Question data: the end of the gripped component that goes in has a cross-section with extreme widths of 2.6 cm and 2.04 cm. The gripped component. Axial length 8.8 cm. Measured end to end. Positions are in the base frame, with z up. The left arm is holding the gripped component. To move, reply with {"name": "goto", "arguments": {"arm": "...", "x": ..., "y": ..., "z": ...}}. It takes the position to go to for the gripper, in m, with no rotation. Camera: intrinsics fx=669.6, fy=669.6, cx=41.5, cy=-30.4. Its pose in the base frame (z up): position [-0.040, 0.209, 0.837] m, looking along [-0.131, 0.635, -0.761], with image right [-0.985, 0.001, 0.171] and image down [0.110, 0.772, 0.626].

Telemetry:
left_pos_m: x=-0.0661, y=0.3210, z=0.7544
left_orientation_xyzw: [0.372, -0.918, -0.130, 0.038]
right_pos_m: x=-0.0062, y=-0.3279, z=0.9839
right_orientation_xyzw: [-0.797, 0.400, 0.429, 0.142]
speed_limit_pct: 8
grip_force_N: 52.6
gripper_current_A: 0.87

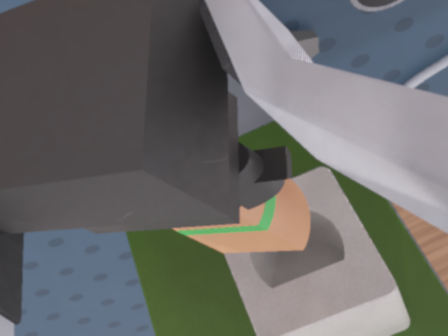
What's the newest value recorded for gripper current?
0.87 A

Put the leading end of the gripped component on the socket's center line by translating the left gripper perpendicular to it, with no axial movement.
{"name": "goto", "arguments": {"arm": "left", "x": -0.0688, "y": 0.3196, "z": 0.7498}}
